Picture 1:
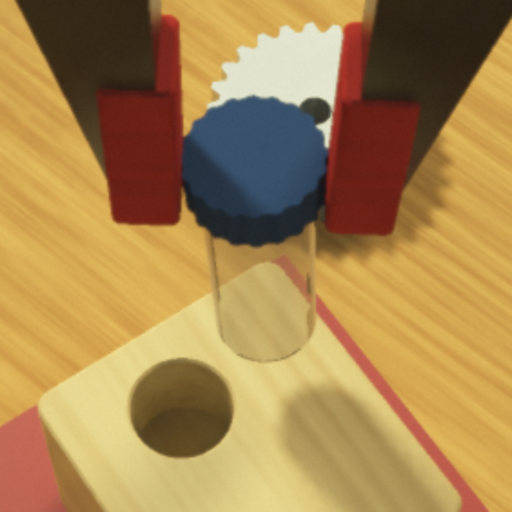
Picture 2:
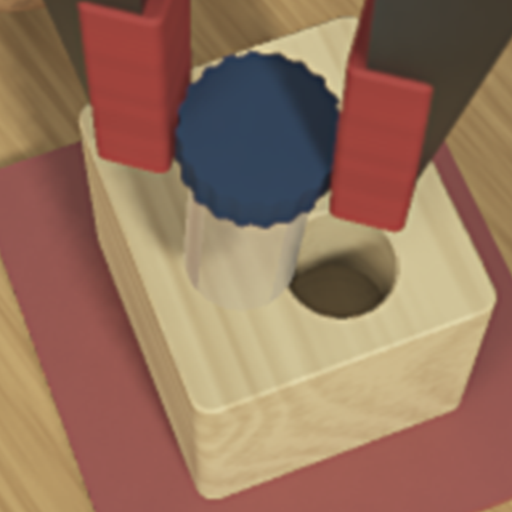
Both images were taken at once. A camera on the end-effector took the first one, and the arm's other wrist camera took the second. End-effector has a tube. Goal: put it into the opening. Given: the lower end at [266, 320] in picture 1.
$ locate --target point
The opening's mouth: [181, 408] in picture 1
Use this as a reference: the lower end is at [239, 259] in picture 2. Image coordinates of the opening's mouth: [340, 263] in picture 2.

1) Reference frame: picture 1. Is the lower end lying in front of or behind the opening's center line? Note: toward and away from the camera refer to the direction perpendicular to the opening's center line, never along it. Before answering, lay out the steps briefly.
Picture 1: lower end at [266, 320], opening at [181, 408]
Picture 2: lower end at [239, 259], opening at [340, 263]
Let g be the gap along the axis, d the offset away from picture 1's camera, and s the offset to the right in picture 1
s ≈ 12.7 mm
In picture 1 it looks 12.4 mm out along the axis: 0.38 g + 0.92 d - 0.06 s = 12.4
In picture 2 it looks -1.3 mm out along the axis: 0.41 g - 0.91 d + 0.08 s = -1.3
Solving: g = 13.6 mm, d = 8.7 mm
Answer: behind
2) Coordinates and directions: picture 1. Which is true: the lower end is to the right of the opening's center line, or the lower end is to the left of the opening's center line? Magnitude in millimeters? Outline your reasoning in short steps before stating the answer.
Lower end at [266, 320], opening at [181, 408]
Gap along the axis ≈ 13.8 mm
Pushed straight in, it lands at [263, 358]
Its miss has a component of 81.2 px to the right
Scale that way ≈ 6.39 px/mm
Offset = 81.2 / 6.39 = 12.7 mm
Answer: right, 12.7 mm
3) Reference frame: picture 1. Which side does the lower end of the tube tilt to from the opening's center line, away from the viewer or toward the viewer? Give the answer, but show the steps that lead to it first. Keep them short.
Lower end at [266, 320]
30 mm back along its center line: [257, 211]
If it were straight, that would be at [272, 222]
The difference has a component of 11.0 px away from the viewer
At about 6.55 px/mm, that's 11.0 / 6.55 = 1.7 mm
Its top leans asin(1.7 / 30) = 3° that way, so its lower end points toward the viewer
Answer: toward
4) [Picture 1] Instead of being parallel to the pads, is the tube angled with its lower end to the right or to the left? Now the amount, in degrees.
right, 4°
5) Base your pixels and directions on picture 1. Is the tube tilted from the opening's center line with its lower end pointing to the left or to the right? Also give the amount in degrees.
right, 4°
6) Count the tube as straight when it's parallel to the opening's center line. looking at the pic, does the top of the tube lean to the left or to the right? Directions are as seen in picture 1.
left
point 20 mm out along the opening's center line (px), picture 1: [179, 354]
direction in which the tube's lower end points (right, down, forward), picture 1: [0.08, 0.51, 0.86]
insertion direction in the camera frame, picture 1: [0.01, 0.46, 0.89]
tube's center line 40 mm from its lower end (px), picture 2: [259, 138]
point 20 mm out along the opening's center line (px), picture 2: [348, 202]
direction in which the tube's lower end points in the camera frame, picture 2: [-0.03, 0.34, 0.94]
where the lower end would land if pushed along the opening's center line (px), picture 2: [239, 298]
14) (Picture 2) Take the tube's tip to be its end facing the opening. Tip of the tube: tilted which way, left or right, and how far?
3° to the left
